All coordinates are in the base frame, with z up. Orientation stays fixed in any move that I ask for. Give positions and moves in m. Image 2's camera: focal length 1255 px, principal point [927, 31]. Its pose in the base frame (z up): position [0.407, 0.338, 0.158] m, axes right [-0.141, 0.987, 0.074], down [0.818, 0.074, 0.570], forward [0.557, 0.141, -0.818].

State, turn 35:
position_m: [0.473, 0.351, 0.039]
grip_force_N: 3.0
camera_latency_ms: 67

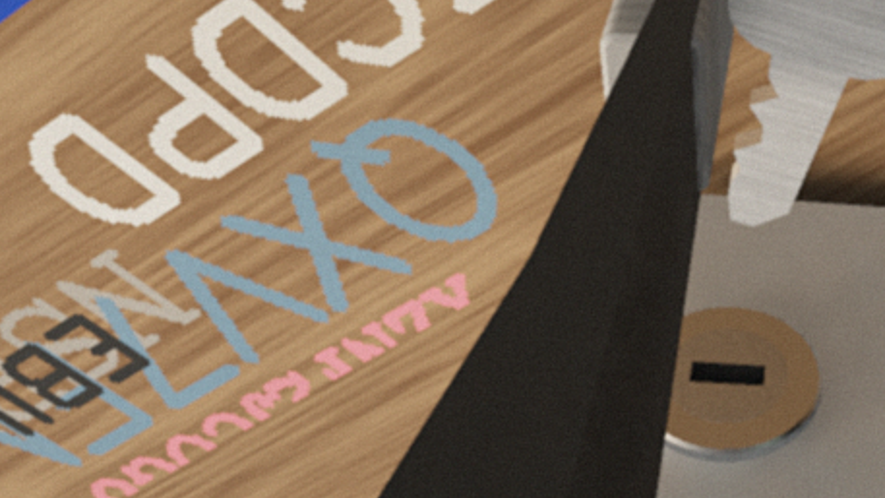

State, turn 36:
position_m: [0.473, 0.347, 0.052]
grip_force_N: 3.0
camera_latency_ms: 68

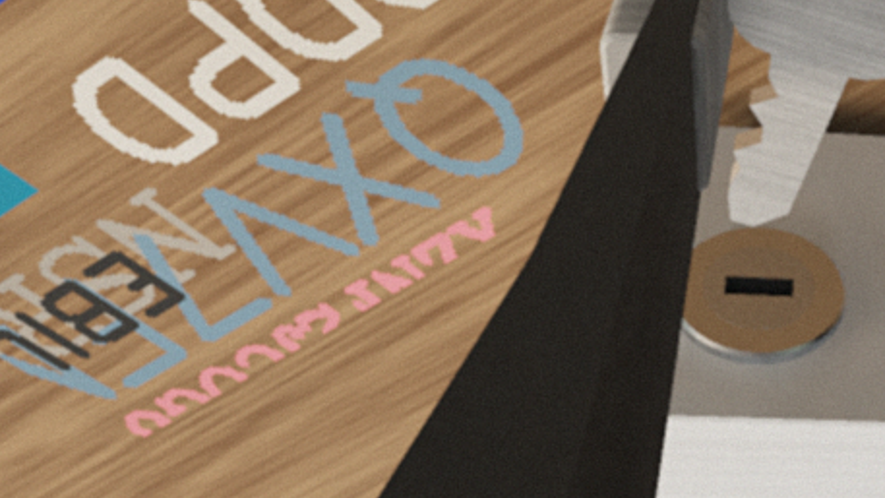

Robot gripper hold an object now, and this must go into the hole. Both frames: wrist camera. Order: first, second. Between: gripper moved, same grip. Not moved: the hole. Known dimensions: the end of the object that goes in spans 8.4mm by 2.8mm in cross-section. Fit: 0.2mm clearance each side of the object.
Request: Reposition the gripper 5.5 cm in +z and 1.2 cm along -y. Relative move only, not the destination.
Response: [0.000, -0.012, 0.055]
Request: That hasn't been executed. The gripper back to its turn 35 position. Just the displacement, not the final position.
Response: [0.000, 0.004, -0.013]
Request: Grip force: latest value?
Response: 3.0 N
